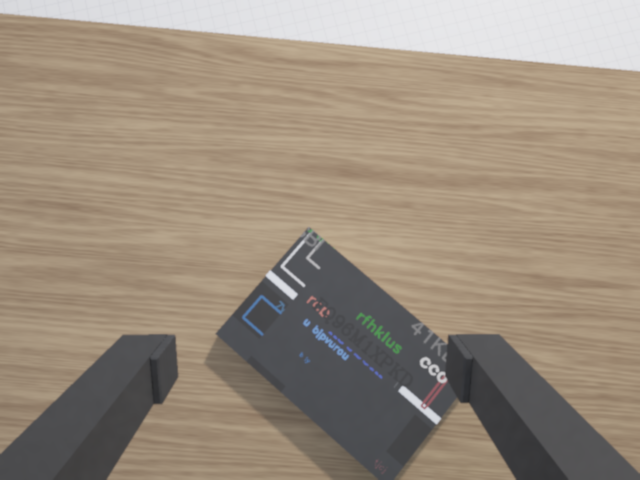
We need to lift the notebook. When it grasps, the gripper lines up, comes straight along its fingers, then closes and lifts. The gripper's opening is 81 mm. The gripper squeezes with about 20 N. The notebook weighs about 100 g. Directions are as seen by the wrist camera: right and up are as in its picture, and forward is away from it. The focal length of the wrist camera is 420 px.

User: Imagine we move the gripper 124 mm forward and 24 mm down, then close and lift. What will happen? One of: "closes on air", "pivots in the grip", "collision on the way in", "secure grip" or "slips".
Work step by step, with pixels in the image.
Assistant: Open fingertips: (248, 339) and (383, 338)
Their height above the table: 10 mm
Way in: a finger hits the notebook at (235, 352).
Answer: collision on the way in
